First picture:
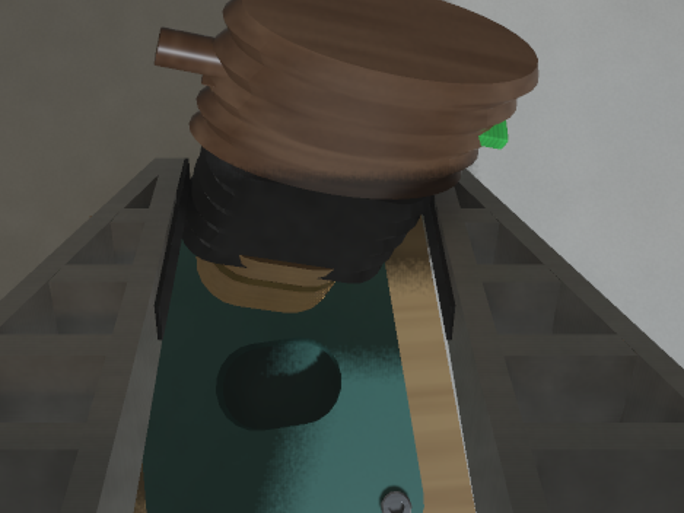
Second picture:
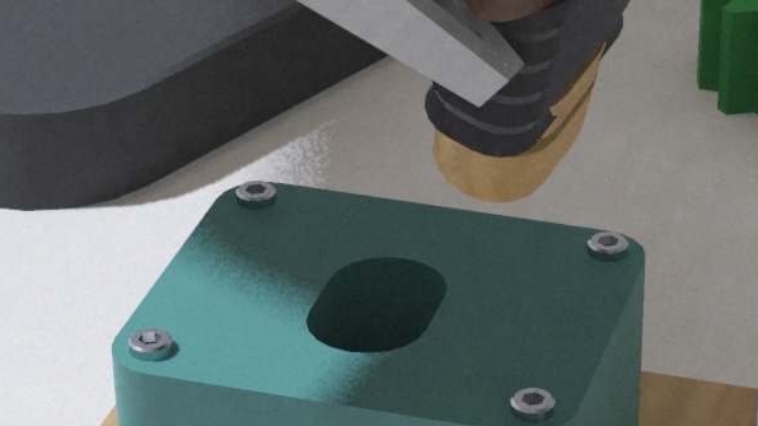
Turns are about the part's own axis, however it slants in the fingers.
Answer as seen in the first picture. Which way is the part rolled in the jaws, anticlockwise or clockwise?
Clockwise
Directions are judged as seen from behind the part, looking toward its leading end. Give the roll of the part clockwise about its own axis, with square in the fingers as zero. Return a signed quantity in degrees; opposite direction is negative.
2
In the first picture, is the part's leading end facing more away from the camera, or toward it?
Away
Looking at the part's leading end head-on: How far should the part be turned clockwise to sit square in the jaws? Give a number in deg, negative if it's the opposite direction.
2
